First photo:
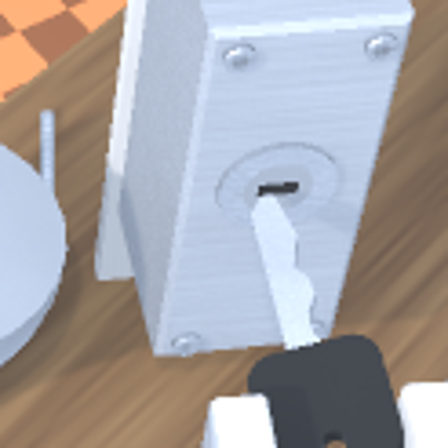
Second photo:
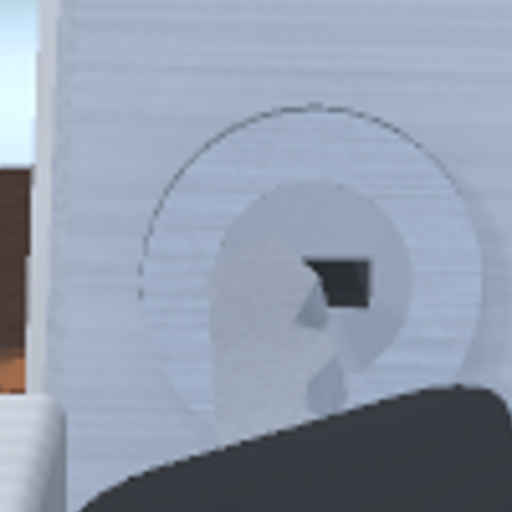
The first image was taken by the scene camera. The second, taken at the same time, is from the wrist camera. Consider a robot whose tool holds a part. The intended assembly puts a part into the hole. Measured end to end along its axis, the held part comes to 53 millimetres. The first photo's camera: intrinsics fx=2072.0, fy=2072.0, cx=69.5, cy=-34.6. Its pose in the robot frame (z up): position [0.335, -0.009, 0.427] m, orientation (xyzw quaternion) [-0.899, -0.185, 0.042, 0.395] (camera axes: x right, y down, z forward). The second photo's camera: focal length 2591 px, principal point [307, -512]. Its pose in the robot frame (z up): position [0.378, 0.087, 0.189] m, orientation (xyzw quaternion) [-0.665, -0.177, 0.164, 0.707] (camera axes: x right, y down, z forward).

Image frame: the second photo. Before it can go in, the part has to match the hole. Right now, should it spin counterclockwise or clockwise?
clockwise
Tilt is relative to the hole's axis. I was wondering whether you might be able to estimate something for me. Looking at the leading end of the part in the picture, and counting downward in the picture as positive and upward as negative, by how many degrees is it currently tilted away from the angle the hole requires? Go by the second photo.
-5°
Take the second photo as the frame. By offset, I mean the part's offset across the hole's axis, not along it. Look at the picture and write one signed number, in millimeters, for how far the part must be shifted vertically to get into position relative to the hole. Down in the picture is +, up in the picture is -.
+2.4 mm
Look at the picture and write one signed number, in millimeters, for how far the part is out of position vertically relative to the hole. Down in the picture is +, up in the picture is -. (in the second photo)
-2.4 mm
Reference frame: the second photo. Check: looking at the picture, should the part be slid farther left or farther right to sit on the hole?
Farther right
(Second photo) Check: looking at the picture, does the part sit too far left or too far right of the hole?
Too far left
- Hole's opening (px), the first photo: [278, 189]
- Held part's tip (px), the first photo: [267, 199]
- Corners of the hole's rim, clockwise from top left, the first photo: [259, 185], [299, 181], [297, 192], [256, 196]
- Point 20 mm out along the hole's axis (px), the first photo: [306, 277]
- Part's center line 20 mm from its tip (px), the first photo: [293, 295]
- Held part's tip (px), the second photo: [265, 260]
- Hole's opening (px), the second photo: [312, 282]
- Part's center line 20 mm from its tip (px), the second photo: [280, 382]
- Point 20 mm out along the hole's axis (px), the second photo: [336, 372]
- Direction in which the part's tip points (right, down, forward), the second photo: [-0.06, -0.04, 1.00]
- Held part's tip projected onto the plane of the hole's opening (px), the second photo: [262, 245]
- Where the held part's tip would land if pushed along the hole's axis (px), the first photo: [262, 182]
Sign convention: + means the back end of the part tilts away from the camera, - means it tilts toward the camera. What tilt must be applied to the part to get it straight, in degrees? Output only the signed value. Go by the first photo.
-5
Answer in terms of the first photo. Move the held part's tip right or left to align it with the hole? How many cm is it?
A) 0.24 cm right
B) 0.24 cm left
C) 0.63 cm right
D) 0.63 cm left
A
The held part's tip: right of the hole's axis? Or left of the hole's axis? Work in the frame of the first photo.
Left
